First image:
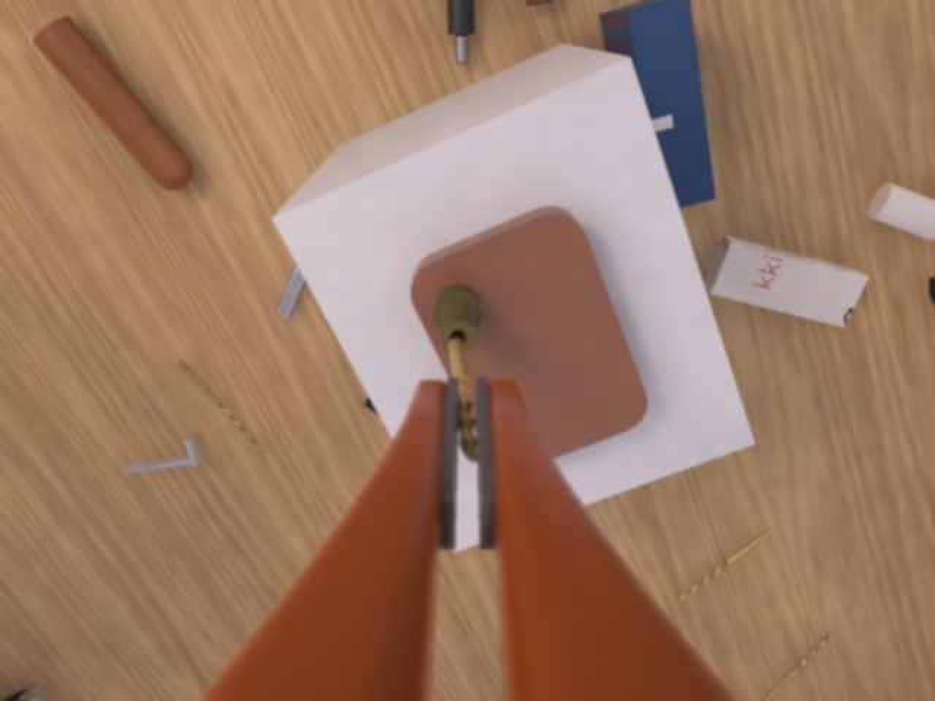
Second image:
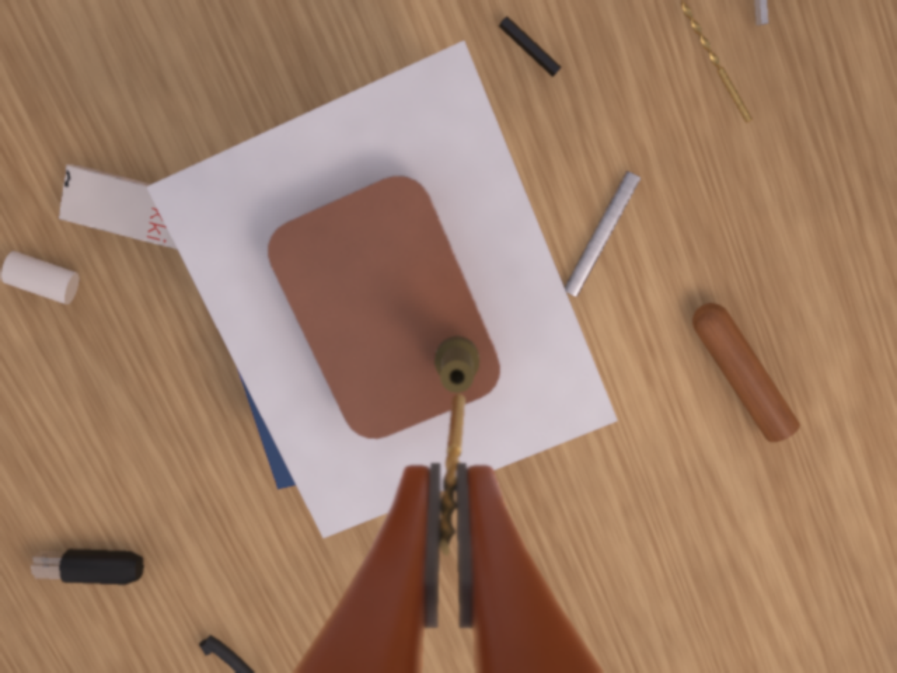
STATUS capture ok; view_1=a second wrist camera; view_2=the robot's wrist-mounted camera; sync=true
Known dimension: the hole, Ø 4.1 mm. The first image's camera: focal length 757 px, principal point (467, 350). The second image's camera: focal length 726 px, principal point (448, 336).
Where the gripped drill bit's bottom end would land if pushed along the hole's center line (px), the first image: (456, 326)
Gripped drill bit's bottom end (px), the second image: (458, 399)
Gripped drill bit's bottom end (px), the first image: (456, 344)
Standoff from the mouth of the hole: 11.0 mm

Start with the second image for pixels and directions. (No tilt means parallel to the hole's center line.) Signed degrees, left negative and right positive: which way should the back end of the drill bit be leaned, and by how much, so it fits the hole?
+2°

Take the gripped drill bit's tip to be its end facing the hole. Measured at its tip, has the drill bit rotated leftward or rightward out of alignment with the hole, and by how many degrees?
Rightward, 2°
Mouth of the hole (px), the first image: (458, 338)
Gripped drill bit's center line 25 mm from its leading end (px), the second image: (454, 447)
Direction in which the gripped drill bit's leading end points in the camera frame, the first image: [-0.05, -0.27, 0.96]
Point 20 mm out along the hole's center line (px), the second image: (456, 398)

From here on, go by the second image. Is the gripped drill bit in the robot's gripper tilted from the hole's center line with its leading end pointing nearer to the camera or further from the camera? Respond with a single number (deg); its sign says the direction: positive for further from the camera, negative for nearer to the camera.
-8
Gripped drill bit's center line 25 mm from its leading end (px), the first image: (461, 379)
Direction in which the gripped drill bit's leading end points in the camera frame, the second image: [0.05, -0.33, 0.94]
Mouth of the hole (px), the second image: (456, 376)

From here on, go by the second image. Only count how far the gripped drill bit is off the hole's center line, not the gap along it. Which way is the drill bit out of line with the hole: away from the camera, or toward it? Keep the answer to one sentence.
It is out of line away from the camera.

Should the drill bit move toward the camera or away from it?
toward
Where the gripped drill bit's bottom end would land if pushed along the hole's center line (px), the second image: (458, 387)
